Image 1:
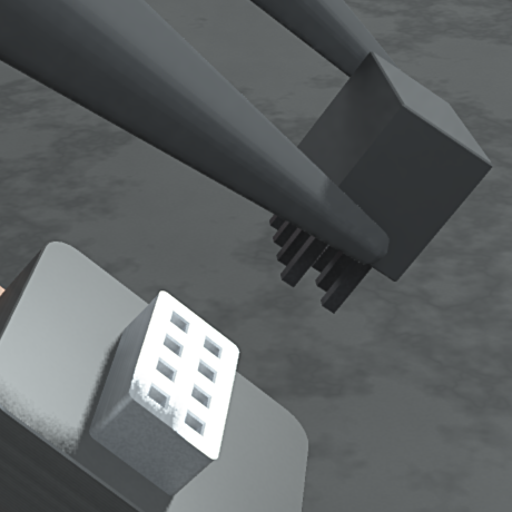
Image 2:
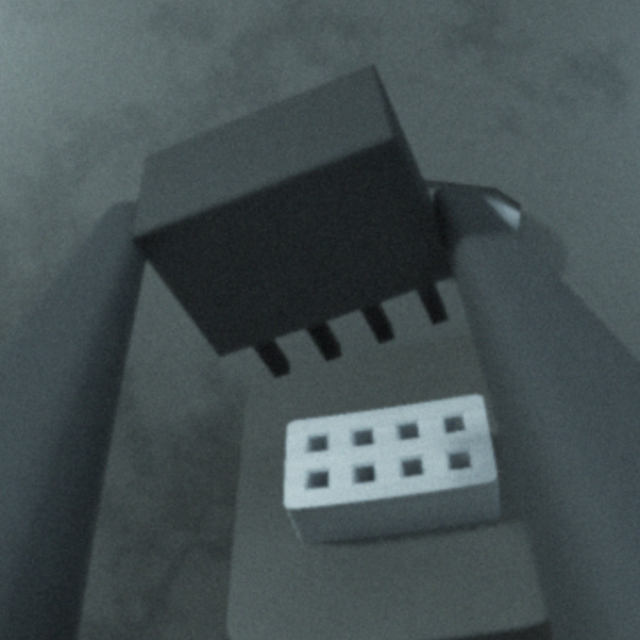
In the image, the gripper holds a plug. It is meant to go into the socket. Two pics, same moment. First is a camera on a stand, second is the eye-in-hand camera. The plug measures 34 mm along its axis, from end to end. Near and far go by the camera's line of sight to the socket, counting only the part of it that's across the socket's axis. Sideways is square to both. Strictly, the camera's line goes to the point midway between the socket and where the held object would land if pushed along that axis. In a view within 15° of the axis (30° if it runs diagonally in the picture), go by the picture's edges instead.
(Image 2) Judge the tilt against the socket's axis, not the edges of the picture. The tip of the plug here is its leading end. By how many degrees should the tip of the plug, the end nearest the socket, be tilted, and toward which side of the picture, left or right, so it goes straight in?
11.4° to the left
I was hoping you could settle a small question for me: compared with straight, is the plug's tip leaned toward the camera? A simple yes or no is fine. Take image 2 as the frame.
No
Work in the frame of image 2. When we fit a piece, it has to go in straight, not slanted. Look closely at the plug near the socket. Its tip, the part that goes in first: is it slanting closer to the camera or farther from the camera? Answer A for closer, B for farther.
B
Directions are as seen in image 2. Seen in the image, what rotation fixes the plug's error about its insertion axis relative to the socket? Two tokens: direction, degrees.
clockwise 3.4
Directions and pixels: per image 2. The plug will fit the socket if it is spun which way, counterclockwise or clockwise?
clockwise
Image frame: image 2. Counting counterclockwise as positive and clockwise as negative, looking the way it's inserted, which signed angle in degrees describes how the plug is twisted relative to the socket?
3.4°
